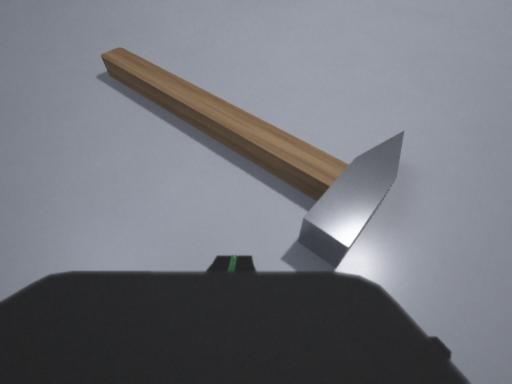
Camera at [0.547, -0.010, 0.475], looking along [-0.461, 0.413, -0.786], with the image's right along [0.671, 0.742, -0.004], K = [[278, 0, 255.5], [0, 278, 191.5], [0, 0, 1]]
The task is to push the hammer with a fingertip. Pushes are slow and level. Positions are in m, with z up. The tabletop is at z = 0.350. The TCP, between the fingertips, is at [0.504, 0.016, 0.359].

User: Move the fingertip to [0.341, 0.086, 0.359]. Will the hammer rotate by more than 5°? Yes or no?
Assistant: Yes

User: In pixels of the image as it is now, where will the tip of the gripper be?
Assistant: [173, 70]

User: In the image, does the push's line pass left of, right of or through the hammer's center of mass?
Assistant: Left of it
